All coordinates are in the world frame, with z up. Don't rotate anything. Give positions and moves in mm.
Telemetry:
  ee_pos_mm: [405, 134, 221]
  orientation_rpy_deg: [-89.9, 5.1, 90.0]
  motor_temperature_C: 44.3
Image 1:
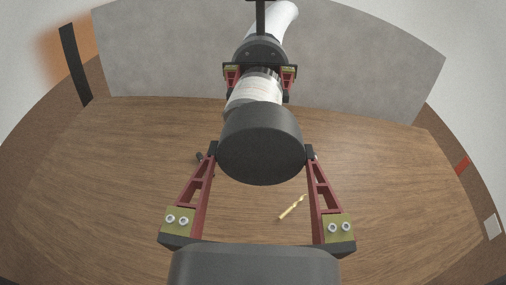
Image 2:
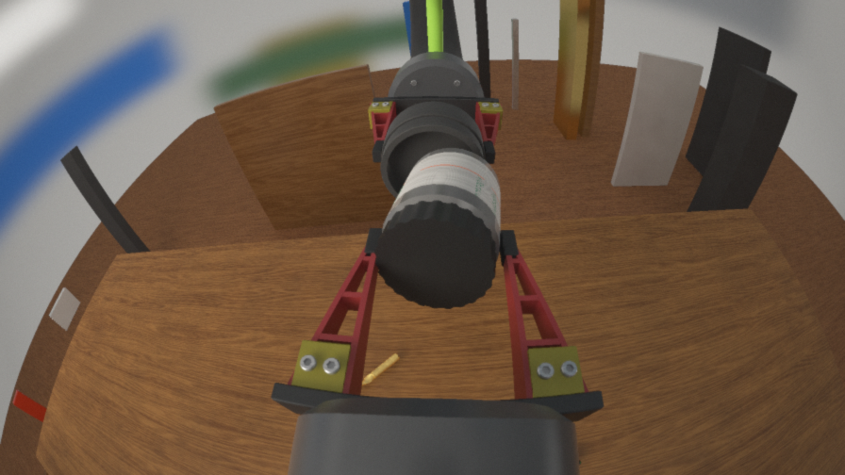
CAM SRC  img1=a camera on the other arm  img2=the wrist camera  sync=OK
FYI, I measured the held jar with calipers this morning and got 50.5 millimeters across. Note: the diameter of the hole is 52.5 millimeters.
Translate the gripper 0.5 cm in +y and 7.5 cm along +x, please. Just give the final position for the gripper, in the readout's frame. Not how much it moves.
[480, 139, 221]
